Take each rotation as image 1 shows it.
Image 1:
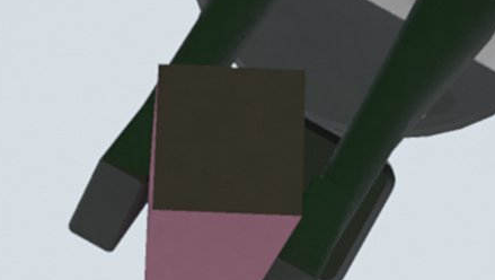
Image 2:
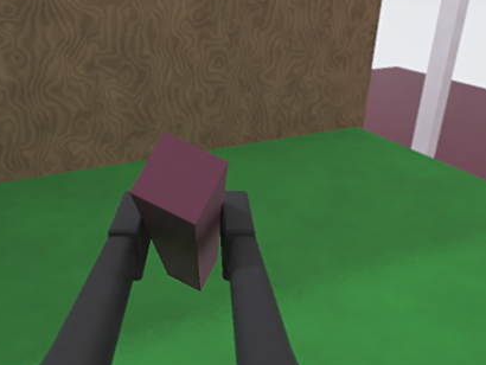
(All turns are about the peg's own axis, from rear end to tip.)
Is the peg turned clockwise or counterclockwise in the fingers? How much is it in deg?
26.9° counterclockwise

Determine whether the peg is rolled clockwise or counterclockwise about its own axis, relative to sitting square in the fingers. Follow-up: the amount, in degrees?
26.9° counterclockwise

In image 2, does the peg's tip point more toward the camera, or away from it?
Away
